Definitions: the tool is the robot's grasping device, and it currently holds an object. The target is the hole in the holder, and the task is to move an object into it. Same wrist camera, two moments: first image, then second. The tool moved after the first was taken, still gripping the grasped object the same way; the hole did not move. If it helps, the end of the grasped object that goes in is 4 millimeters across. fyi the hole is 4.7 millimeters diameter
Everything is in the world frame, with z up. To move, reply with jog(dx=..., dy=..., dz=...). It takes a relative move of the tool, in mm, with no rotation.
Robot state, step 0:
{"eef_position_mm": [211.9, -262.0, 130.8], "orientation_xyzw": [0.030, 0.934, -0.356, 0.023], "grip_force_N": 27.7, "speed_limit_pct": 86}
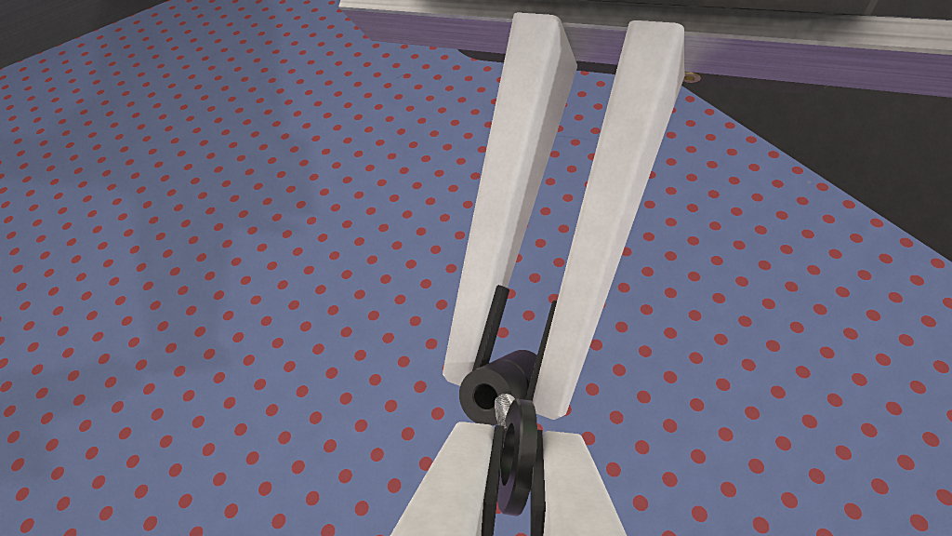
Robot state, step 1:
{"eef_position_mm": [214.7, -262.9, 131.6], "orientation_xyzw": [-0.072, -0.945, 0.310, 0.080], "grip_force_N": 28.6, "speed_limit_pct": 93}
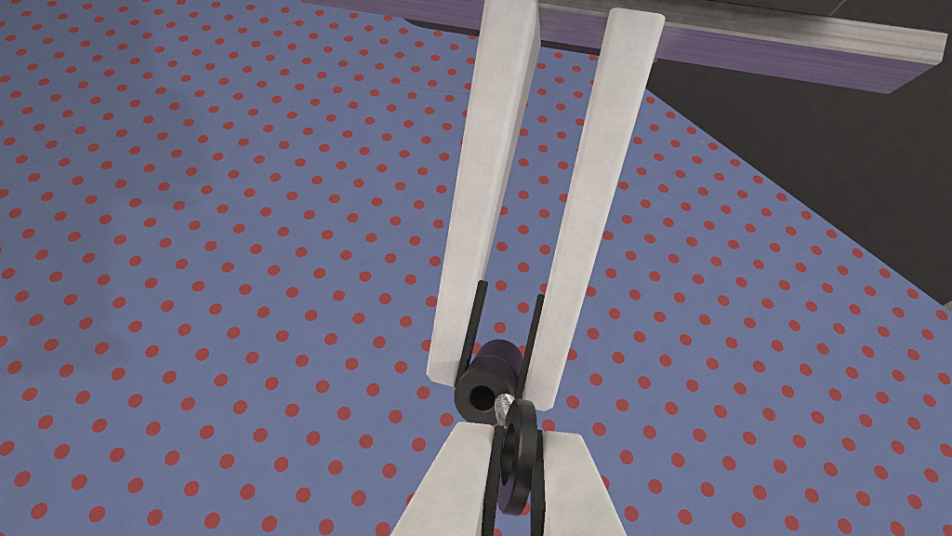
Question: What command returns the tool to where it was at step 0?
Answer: jog(dx=-2.8, dy=0.9, dz=-0.8)
